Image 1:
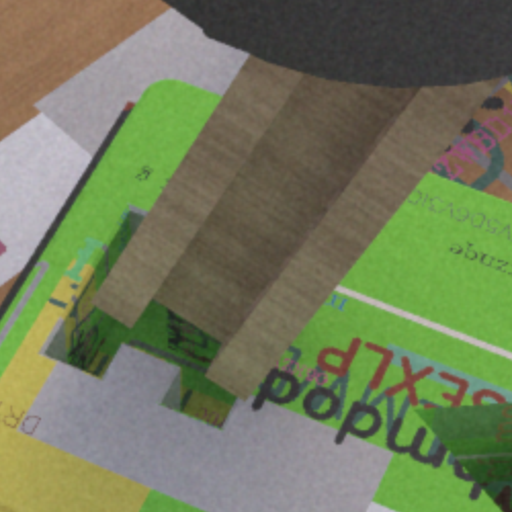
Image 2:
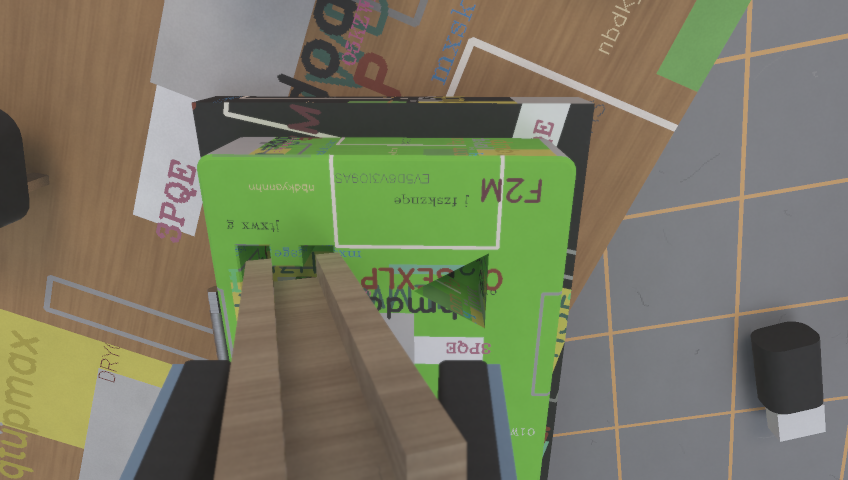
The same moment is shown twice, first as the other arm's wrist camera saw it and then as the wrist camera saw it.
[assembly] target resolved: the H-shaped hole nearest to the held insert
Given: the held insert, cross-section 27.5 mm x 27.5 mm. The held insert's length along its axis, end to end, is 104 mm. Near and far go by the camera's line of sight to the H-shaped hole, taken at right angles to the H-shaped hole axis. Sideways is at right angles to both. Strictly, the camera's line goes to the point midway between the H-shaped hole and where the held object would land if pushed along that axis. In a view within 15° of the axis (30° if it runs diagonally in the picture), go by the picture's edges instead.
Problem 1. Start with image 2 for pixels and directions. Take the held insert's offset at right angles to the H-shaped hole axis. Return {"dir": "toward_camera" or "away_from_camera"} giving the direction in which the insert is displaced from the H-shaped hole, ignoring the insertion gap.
{"dir": "toward_camera"}

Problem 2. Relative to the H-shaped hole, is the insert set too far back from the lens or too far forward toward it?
Too far forward toward the lens, 3.0 mm.

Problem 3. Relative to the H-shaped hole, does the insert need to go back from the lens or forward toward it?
Back from the lens, 3.0 mm.

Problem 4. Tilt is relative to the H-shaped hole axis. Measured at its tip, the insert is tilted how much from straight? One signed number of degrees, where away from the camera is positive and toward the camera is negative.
+19°

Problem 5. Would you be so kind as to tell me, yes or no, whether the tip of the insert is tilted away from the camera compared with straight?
Yes

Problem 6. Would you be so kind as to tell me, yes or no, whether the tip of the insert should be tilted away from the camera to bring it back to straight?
No

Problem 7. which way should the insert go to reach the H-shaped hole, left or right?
left

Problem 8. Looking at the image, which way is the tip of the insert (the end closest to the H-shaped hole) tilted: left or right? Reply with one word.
left

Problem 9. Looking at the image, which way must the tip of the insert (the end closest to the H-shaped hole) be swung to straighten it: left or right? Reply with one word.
right
